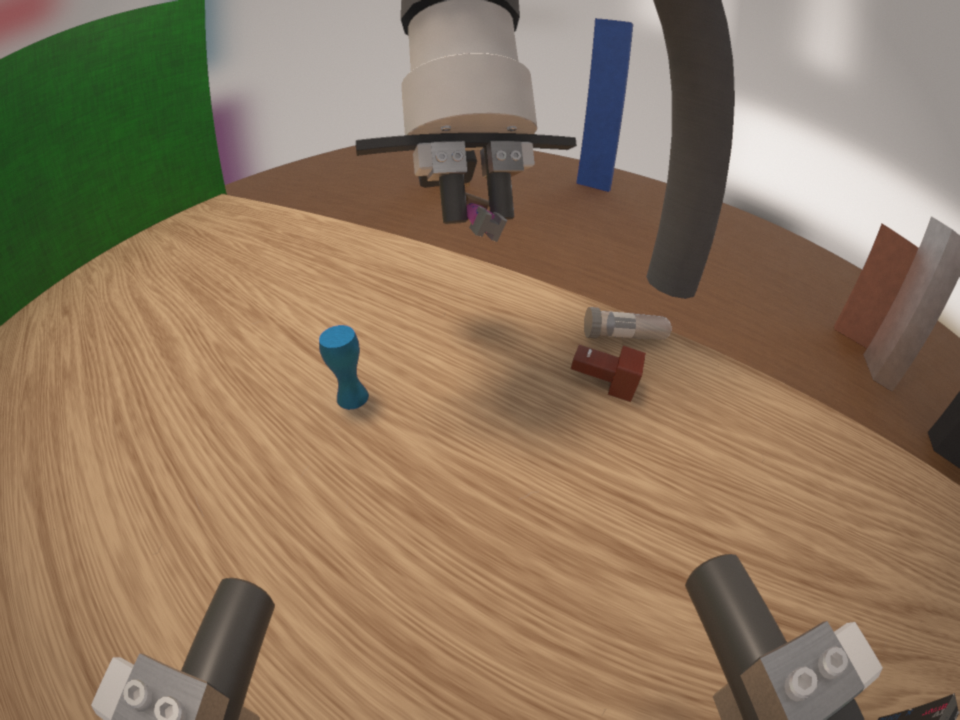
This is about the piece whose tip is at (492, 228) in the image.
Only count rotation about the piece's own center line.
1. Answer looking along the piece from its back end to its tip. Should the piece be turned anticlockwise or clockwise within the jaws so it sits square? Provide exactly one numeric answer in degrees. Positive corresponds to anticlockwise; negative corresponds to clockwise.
-22.6

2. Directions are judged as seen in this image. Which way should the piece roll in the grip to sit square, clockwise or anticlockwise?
anticlockwise
